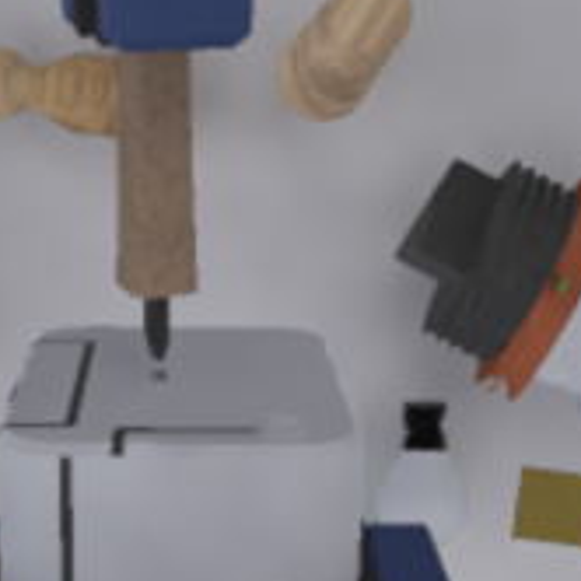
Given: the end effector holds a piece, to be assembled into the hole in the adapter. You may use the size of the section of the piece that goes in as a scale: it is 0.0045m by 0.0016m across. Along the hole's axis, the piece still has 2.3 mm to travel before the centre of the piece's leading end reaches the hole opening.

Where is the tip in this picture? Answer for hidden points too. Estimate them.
x=157, y=357
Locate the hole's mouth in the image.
x=157, y=375
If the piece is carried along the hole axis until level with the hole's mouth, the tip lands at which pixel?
x=157, y=380
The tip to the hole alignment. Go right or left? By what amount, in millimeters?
0.0 mm
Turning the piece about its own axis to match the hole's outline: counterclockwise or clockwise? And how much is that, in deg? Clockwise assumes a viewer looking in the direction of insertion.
Unclear from this view: probably between 26 degrees clockwise and 10 degrees counterclockwise. A closer look or another angle would help.
